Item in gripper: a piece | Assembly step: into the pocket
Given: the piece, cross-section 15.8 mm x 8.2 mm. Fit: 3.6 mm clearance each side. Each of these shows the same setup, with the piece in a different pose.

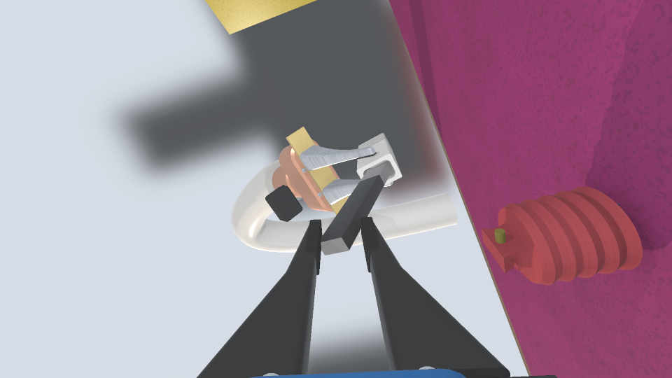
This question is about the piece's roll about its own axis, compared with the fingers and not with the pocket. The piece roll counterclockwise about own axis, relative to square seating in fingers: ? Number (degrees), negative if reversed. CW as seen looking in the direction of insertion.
29

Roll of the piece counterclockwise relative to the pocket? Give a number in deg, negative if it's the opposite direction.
0

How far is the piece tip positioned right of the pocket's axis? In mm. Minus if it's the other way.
-0.1

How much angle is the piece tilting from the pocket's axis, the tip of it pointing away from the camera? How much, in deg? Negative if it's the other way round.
-6

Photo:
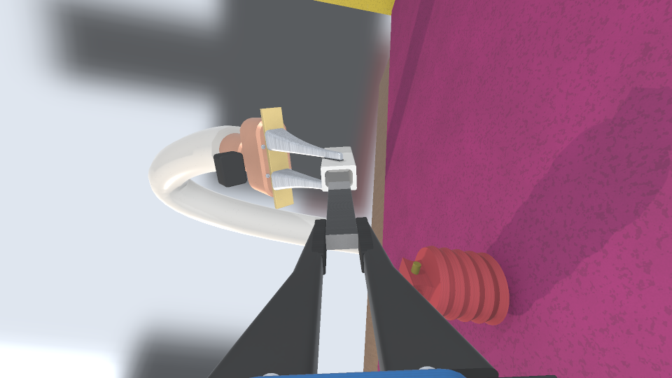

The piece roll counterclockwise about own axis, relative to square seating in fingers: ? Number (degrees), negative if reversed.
0

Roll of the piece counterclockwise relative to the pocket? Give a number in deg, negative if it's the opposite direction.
0

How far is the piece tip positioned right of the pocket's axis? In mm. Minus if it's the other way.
0.0

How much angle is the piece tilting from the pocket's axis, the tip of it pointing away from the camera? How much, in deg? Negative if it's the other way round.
0

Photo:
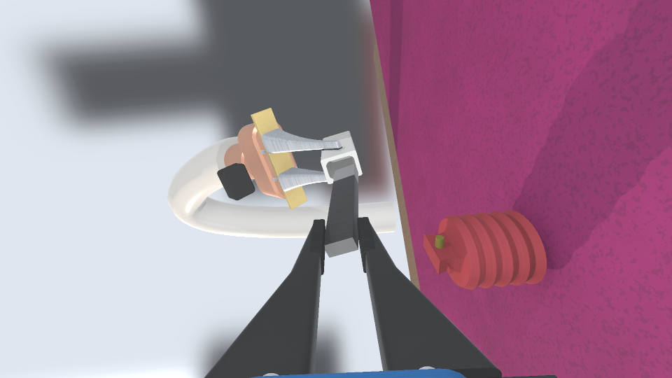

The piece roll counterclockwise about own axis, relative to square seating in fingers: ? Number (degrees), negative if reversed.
20

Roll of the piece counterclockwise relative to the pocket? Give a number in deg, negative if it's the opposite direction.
6

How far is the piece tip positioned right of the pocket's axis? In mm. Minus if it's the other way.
3.4

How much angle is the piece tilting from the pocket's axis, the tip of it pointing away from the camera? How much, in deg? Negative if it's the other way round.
-7

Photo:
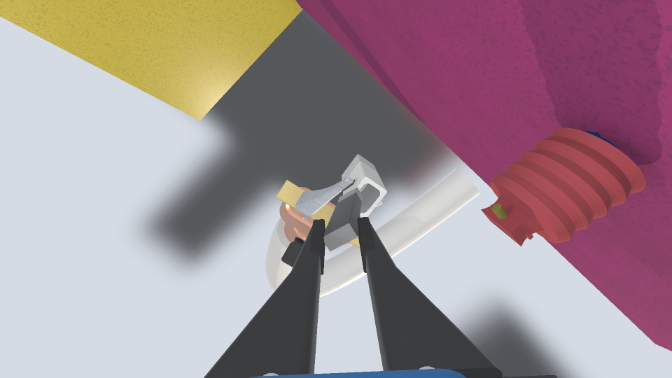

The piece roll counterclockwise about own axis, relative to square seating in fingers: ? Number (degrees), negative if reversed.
28

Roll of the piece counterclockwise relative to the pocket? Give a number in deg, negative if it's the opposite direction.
-23

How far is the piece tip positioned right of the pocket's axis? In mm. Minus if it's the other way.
-10.3

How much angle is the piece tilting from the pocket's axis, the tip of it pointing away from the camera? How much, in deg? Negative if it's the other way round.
8

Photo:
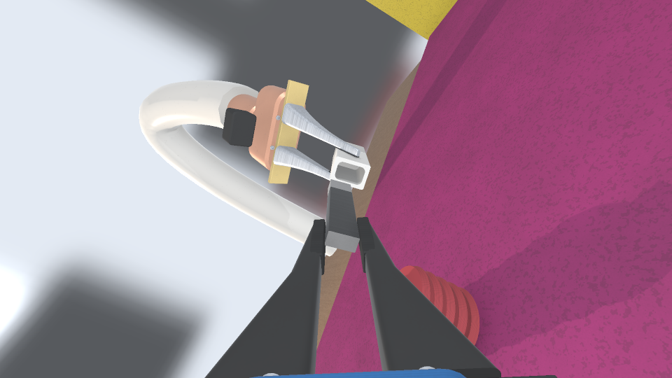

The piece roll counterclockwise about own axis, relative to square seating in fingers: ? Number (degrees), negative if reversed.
-19

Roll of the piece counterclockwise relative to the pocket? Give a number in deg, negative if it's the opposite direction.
0

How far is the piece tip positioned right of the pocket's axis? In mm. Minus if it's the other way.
-8.5

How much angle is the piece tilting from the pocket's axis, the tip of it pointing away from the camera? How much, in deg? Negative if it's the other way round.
0

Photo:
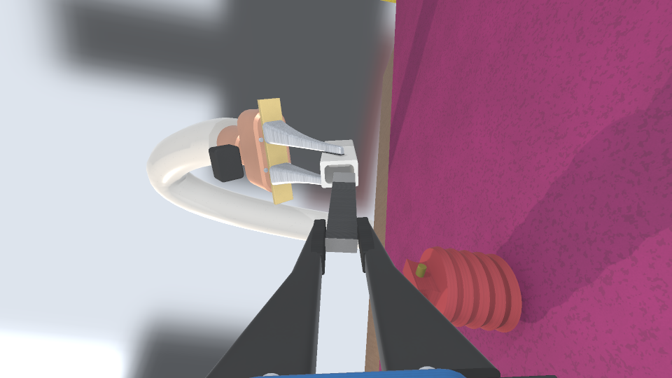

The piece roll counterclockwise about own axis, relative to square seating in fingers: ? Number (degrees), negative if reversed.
-4

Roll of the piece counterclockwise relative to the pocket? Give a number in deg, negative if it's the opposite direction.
-4

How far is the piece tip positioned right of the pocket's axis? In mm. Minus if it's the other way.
3.6

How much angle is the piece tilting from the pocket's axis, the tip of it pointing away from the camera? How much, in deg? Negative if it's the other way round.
-5

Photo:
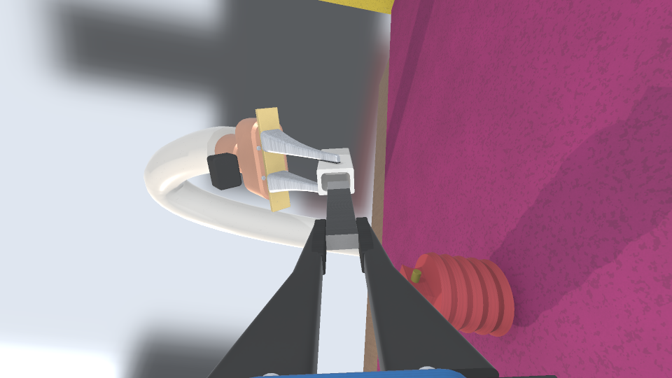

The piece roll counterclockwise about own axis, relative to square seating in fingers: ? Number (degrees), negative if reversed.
0

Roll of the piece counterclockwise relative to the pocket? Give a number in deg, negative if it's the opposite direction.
0

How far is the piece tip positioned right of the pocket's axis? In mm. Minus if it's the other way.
1.9

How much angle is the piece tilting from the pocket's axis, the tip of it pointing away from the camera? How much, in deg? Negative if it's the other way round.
0

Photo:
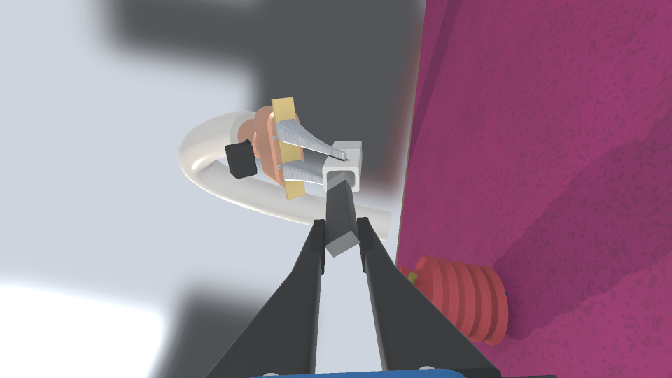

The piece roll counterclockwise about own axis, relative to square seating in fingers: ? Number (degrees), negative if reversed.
31

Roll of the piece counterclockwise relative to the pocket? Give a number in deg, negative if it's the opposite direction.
31

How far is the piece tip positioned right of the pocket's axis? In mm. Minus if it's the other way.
-1.5

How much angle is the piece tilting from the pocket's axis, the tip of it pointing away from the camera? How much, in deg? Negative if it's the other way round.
2
